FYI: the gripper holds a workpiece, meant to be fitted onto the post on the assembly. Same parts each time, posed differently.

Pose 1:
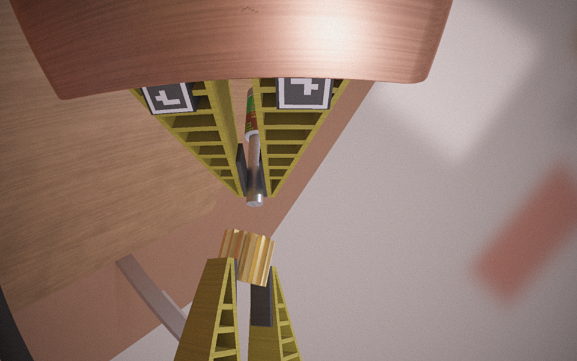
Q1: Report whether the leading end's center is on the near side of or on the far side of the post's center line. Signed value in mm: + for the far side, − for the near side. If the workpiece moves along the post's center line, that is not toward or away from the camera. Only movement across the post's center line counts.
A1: -3.0
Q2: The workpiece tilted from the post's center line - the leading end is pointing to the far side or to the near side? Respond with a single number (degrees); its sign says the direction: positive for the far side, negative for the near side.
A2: -3
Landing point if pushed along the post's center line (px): (250, 201)

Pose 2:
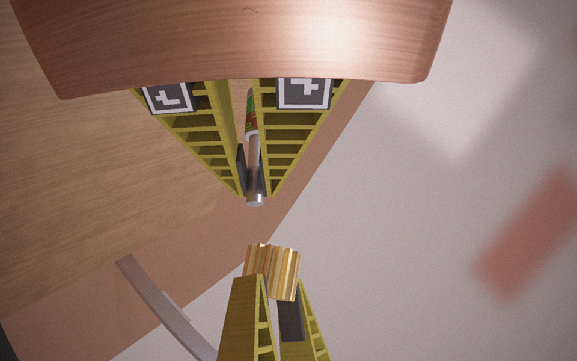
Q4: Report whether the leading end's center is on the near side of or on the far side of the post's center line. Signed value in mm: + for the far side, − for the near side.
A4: -6.4
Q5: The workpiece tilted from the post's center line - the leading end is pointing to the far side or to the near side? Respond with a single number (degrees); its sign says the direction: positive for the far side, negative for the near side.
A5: +1
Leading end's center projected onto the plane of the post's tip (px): (273, 199)
